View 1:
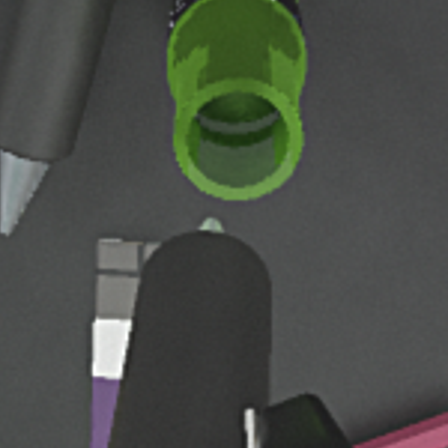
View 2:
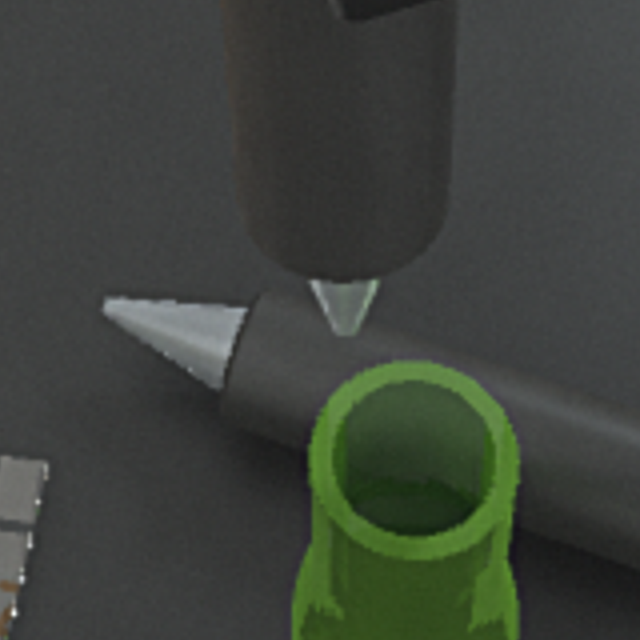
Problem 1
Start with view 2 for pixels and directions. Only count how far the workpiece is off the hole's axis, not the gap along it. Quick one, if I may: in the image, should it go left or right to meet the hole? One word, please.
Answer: right

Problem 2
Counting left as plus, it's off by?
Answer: 6.3 mm

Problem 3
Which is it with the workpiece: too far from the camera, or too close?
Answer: Too far from the camera, 3.7 mm.

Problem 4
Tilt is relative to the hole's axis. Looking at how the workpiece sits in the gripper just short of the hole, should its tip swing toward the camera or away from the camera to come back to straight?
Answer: Its tip should swing 2° away from the camera.

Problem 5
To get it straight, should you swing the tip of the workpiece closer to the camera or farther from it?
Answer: farther
